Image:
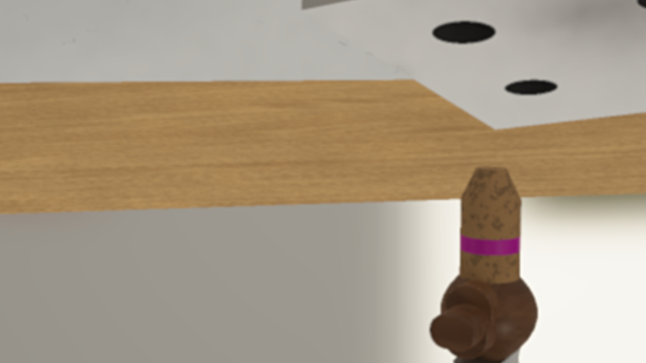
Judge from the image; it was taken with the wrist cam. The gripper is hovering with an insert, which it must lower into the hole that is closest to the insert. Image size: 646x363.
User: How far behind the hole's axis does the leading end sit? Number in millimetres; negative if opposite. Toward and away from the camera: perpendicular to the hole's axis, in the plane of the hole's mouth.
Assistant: 0

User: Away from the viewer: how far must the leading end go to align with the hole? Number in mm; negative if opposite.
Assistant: 0

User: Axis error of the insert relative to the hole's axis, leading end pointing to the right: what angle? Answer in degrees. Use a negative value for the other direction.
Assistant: +2.1

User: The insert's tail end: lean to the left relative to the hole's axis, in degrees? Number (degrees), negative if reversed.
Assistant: +2.1

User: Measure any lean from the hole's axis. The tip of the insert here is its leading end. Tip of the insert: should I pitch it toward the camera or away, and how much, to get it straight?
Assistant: Away, 18.2°

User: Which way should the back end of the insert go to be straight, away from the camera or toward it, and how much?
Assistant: Toward the camera, 18.2 degrees.

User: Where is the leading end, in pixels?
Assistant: (491, 168)

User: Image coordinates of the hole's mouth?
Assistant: (463, 32)

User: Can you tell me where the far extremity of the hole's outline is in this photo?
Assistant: (464, 43)

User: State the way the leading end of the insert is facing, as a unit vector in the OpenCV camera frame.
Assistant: [0.02, -1.00, 0.00]

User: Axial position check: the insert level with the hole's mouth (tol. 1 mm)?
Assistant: No

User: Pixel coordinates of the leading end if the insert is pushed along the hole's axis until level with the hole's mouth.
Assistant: (488, 33)

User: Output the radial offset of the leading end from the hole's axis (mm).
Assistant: 3 mm
